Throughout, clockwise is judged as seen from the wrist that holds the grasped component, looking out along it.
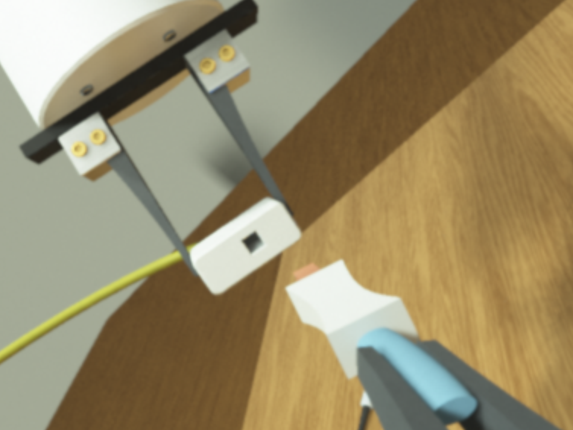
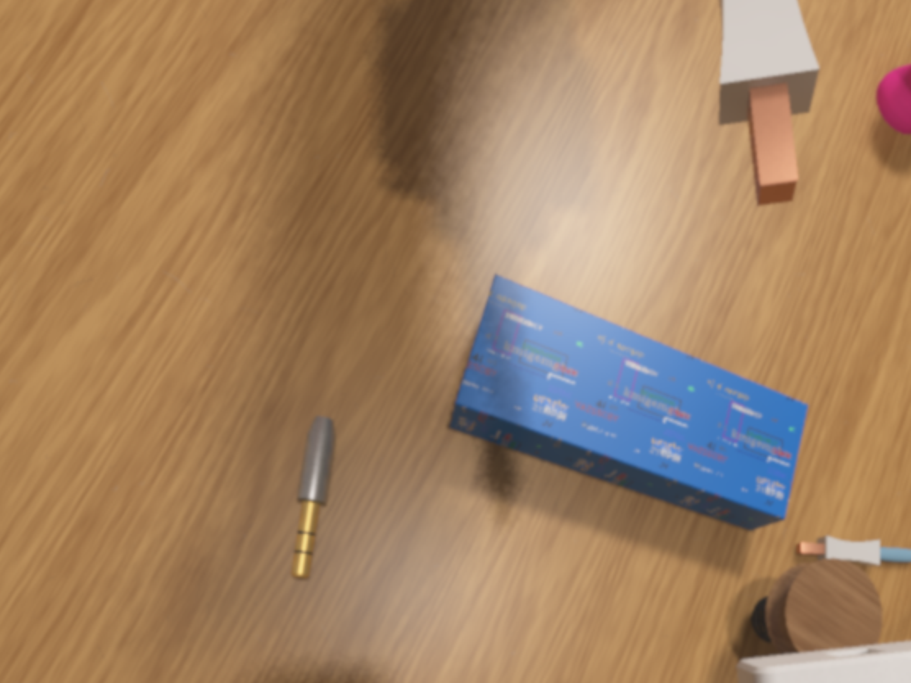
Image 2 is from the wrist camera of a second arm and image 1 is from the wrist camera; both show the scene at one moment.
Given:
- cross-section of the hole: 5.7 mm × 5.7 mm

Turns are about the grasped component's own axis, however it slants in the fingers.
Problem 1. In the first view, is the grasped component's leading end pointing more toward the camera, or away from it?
away

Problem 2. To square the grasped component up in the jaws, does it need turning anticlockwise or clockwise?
clockwise
